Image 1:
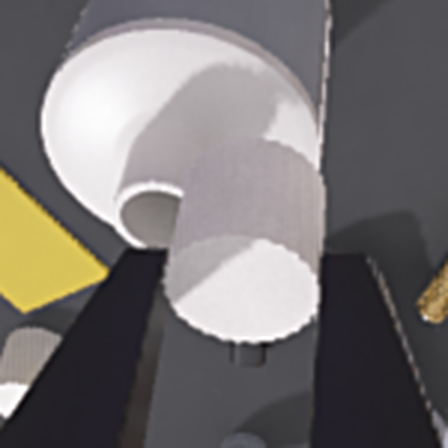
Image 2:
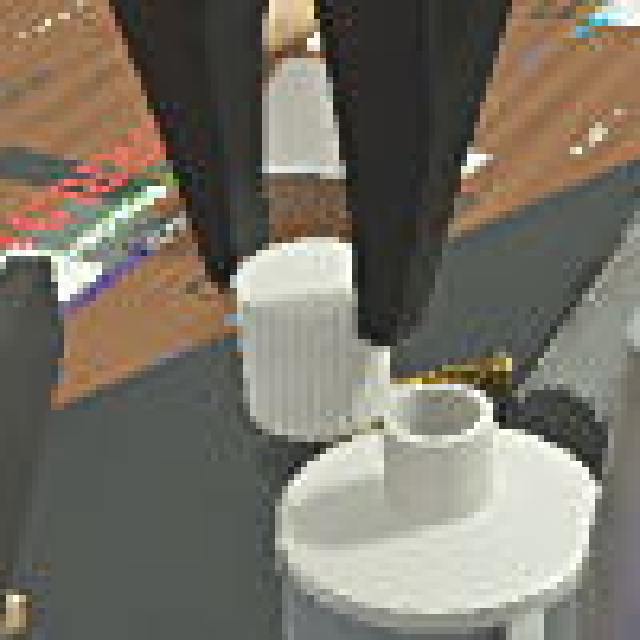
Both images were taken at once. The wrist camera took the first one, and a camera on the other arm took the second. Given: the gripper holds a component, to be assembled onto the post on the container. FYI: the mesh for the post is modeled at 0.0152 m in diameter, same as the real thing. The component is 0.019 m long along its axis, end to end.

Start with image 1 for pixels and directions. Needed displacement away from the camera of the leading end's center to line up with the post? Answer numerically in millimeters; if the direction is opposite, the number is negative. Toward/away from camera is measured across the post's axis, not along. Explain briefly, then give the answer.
Image 1: leading end at x=255, y=191, post at x=161, y=220
Image 2: leading end at x=320, y=398, post at x=436, y=411
Let g be the gap along the axis, d the offset away from image 1's camera, and s the offset to the right in image 1
s ≈ 12.4 mm
In image 1 it looks -7.1 mm out along the axis: 0.72 g + 0.69 d - 0.04 s = -7.1
In image 2 it looks -15.6 mm across the axis (right is positive): 0.78 d - 0.62 s = -15.6
Solving: g = 0.5 mm, d = -10.1 mm
Answer: 10.1
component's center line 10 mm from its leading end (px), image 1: x=248, y=240
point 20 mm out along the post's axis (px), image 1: x=137, y=325
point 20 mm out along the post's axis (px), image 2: x=431, y=282
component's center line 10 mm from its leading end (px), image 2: x=314, y=336
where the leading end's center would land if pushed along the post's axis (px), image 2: x=320, y=401
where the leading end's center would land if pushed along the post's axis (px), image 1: x=255, y=189
